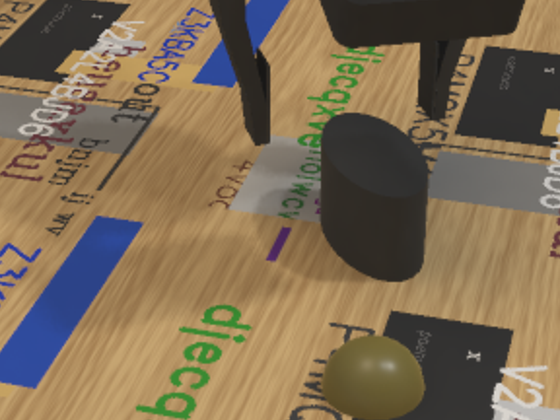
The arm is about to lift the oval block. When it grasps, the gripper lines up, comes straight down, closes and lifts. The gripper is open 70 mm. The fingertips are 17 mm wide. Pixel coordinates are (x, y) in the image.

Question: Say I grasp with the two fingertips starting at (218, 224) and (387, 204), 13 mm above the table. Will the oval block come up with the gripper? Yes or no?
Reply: No
